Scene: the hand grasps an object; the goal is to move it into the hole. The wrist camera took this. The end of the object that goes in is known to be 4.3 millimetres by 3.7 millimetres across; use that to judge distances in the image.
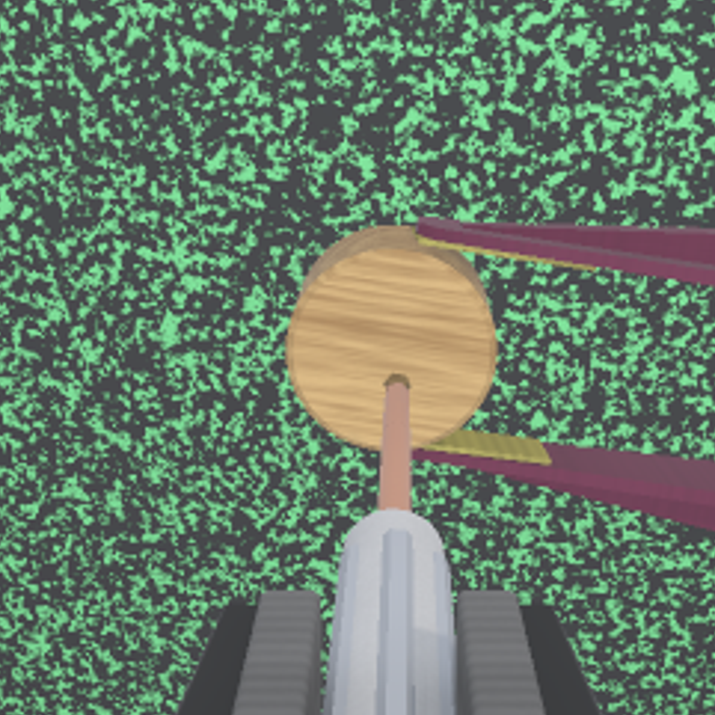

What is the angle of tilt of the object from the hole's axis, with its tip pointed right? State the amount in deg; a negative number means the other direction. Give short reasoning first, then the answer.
Tip at (397, 393)
50 mm back along its center line: (394, 516)
If it were straight, that would be at (394, 516)
The difference has a component of 0.0 px left
At about 7.63 px/mm, that's 0.0 / 7.63 = 0.0 mm
Its back end leans asin(0.0 / 50) = 0° that way
Final answer: 0
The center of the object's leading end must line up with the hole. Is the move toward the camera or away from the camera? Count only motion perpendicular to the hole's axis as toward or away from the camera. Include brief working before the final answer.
Tip at (397, 393), hole at (397, 385)
Gap along the axis ≈ 12.8 mm
Pushed straight in, it lands at (397, 370)
Its miss has a component of 15.5 px toward the camera
Scale that way ≈ 5.29 px/mm
Offset = 15.5 / 5.29 = 2.9 mm
Final answer: Away
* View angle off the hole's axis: 19 degrees
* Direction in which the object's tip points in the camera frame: [0.01, -0.32, 0.95]
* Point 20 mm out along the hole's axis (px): (396, 424)
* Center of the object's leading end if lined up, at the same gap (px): (396, 409)
